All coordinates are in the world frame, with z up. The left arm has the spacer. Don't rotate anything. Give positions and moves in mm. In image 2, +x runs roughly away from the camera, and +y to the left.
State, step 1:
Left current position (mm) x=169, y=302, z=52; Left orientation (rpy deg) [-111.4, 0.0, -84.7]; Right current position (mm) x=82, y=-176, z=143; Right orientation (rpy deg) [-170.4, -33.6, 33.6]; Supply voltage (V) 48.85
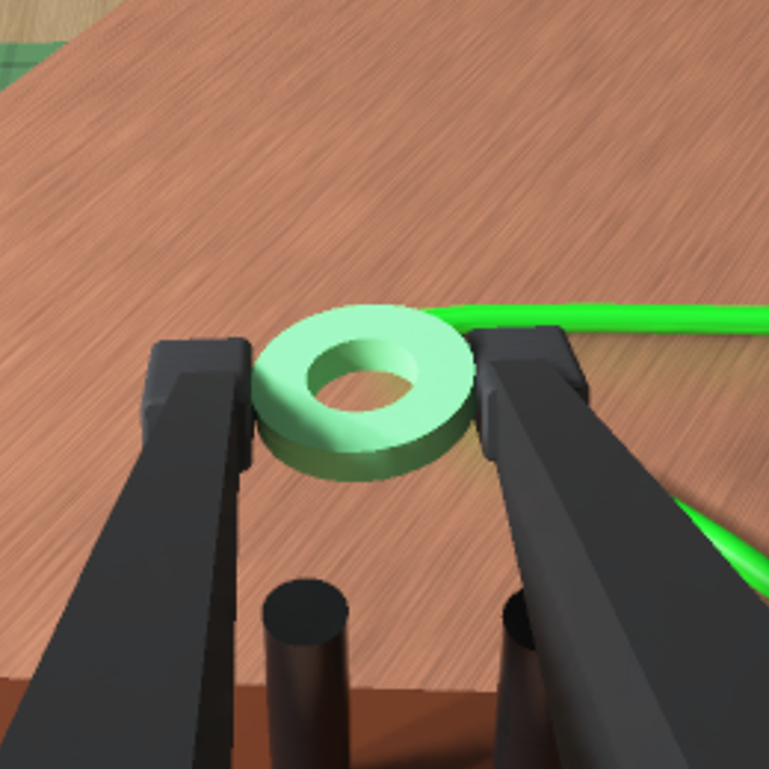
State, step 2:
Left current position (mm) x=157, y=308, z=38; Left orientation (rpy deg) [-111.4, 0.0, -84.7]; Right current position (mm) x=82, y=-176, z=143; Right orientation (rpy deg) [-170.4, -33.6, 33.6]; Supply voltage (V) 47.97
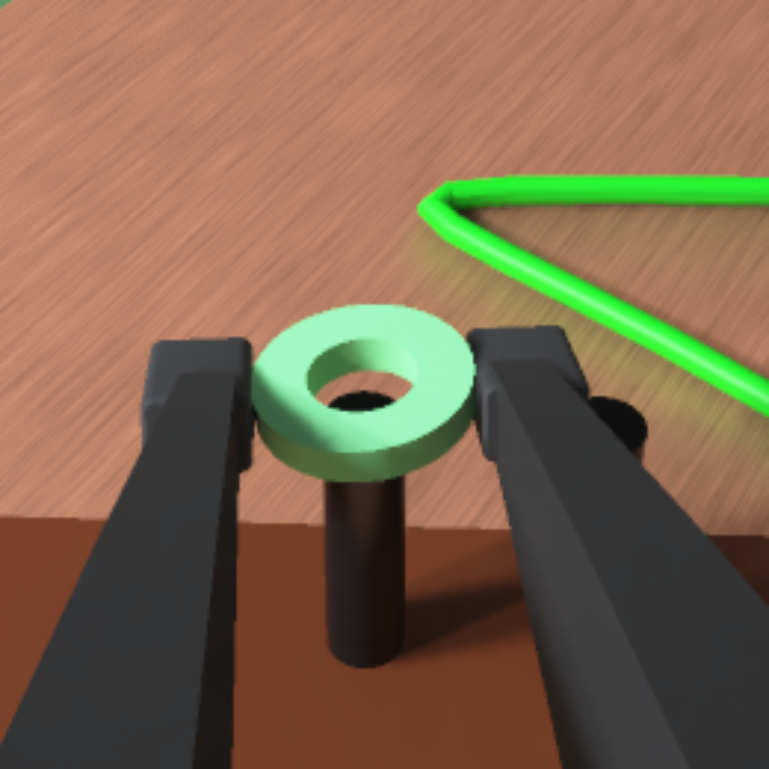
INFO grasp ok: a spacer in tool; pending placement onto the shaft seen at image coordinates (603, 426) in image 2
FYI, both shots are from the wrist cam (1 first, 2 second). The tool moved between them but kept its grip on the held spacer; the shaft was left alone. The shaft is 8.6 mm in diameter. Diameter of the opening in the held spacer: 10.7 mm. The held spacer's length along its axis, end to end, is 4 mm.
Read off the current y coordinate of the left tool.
308 mm

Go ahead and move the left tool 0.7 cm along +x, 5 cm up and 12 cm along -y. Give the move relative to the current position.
x=7, y=-120, z=50

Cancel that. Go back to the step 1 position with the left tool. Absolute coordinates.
x=169, y=302, z=52

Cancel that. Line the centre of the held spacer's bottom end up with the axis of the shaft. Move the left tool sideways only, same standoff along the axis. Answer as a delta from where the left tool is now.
x=3, y=-23, z=0
